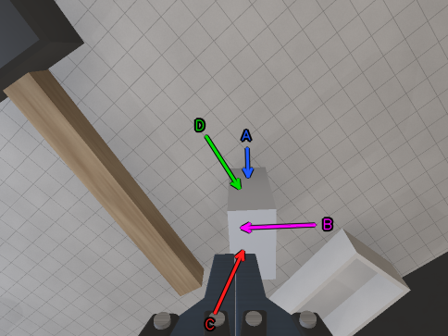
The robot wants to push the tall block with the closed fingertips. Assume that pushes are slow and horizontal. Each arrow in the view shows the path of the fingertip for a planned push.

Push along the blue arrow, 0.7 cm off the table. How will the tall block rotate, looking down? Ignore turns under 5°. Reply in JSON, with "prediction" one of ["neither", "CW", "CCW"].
{"prediction": "neither"}
